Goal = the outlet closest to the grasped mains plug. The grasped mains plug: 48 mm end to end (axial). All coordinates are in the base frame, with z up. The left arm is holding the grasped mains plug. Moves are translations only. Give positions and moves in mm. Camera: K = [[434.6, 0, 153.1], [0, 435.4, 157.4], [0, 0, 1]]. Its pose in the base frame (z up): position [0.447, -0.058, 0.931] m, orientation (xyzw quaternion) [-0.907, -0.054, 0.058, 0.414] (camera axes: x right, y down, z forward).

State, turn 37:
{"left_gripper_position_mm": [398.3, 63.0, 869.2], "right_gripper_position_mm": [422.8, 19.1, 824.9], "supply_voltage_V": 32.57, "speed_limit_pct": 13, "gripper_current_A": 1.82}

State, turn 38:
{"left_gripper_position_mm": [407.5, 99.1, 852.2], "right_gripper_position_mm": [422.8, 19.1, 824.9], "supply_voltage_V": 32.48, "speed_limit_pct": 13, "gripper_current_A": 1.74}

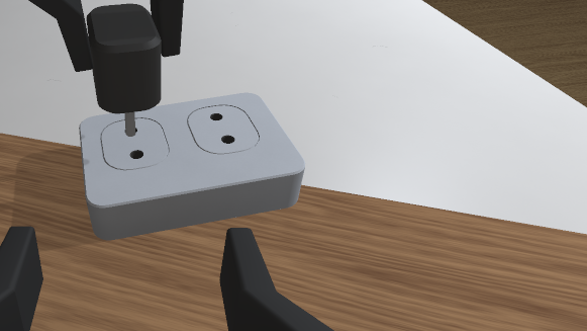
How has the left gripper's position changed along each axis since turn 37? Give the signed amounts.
[9.2, 36.1, -17.0]
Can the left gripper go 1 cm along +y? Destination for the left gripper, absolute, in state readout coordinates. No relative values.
[407.5, 109.1, 852.2]
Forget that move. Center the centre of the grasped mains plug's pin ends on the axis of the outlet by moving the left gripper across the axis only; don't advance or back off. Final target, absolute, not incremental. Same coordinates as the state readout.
[408.8, 100.5, 852.2]
